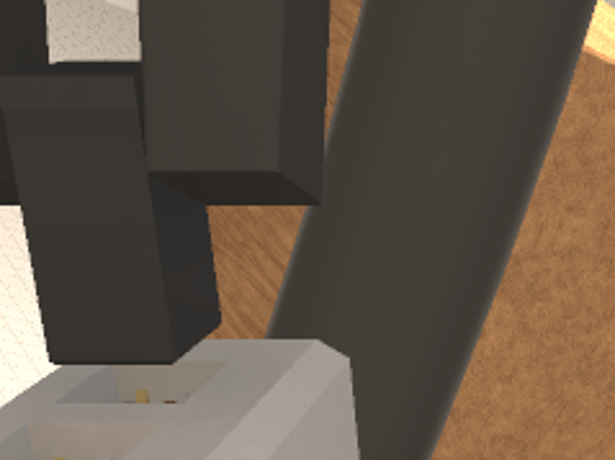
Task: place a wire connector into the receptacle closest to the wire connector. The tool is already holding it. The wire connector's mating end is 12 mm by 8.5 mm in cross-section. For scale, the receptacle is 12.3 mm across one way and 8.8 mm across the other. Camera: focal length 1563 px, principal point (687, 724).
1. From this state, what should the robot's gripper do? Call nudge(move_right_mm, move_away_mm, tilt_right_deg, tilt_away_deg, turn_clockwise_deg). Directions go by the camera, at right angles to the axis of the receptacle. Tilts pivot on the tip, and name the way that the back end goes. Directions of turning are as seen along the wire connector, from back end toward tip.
nudge(0.0, 0.0, 0, 0, 0)
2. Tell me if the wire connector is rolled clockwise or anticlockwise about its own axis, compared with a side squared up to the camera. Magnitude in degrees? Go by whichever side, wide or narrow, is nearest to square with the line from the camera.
19° clockwise
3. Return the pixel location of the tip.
(140, 345)
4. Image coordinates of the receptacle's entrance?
(145, 381)
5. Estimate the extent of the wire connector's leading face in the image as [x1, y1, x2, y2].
[49, 326, 222, 365]
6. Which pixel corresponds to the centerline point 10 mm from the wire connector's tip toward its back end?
(117, 198)
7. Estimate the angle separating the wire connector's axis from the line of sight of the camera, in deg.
78
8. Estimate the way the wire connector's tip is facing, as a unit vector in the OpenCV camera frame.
[0.00, 0.89, 0.45]
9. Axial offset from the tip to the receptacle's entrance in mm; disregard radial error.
2.6 mm
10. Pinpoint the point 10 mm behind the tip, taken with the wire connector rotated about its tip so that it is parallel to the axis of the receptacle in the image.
(117, 198)
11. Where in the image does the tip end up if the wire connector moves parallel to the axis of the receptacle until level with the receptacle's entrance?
(145, 381)
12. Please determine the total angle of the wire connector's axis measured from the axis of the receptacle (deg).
0
